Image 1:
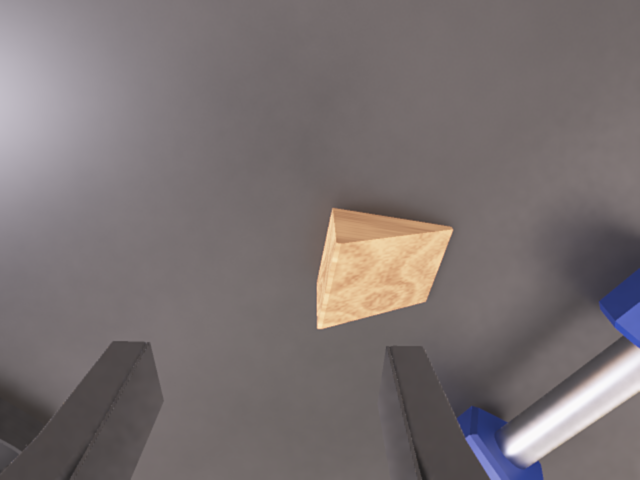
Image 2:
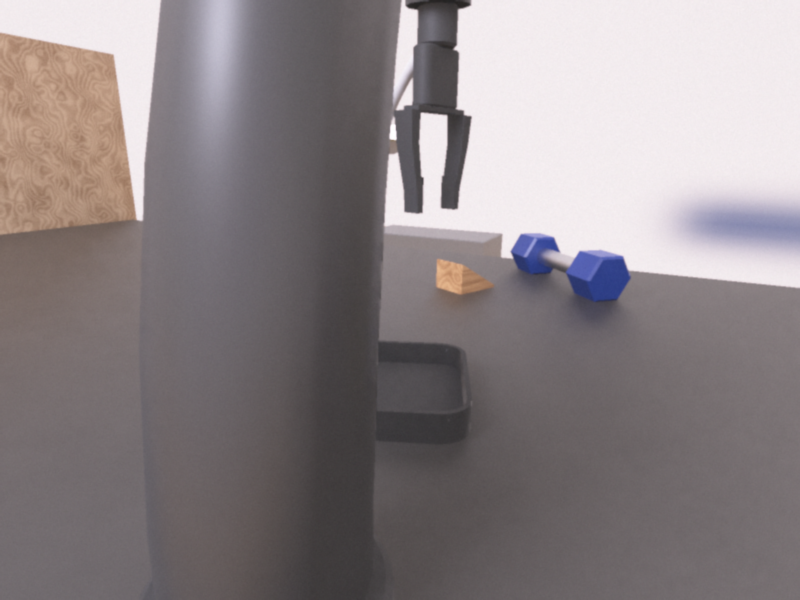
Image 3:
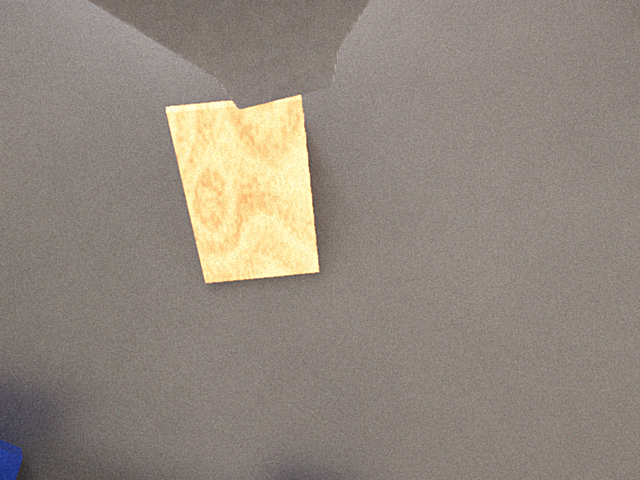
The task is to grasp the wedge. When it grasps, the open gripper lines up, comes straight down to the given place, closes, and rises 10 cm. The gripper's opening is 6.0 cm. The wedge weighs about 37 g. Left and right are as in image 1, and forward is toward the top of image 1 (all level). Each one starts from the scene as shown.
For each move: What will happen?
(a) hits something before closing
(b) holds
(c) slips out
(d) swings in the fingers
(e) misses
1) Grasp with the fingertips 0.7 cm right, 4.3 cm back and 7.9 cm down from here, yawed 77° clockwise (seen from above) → c
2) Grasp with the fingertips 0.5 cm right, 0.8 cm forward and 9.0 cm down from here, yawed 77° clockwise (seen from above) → a
